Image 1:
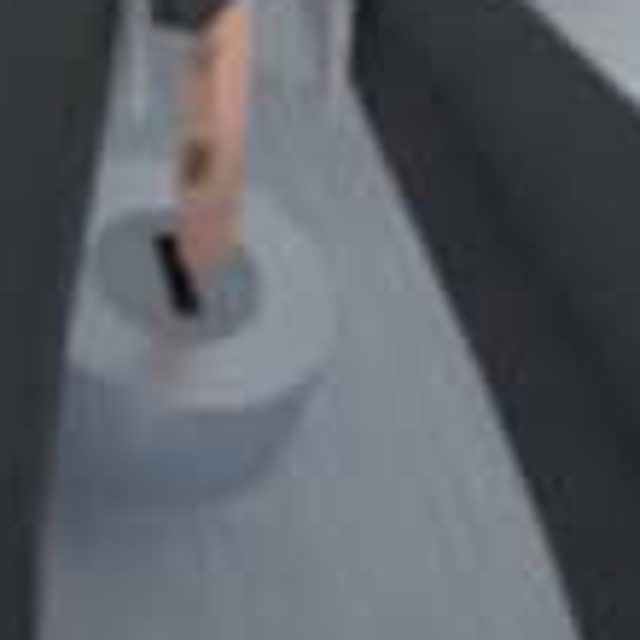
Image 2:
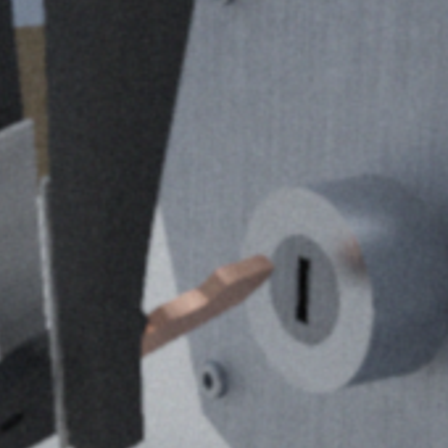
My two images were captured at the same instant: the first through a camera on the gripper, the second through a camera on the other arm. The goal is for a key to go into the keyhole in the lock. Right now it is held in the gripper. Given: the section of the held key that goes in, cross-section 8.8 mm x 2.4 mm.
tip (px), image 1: (206, 262)
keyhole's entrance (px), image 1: (177, 273)
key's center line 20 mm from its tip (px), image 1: (214, 39)
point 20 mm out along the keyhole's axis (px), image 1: (234, 95)
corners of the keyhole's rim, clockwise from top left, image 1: (149, 233), (179, 233), (205, 316), (174, 316)
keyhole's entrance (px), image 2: (303, 290)
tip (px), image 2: (266, 266)
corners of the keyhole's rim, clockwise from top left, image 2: (297, 254), (311, 259), (308, 326), (295, 320)
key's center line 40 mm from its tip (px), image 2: (24, 399)
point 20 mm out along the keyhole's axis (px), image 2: (173, 315)
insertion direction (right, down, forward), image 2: [0.91, -0.16, 0.38]
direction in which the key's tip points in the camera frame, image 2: [0.81, -0.40, 0.42]
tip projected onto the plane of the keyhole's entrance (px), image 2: (304, 259)
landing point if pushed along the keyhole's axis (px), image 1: (189, 313)

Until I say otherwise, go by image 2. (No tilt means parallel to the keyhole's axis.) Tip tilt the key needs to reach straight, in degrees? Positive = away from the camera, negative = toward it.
-3°

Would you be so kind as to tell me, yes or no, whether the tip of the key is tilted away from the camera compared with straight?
Yes

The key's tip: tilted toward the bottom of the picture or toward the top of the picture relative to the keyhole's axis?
up

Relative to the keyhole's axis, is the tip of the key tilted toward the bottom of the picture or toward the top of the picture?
up

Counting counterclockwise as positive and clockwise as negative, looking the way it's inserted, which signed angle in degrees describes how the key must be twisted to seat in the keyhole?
38°

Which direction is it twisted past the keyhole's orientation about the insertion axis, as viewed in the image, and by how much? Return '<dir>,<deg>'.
clockwise,38

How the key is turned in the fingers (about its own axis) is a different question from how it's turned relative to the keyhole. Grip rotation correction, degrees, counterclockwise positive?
+26°
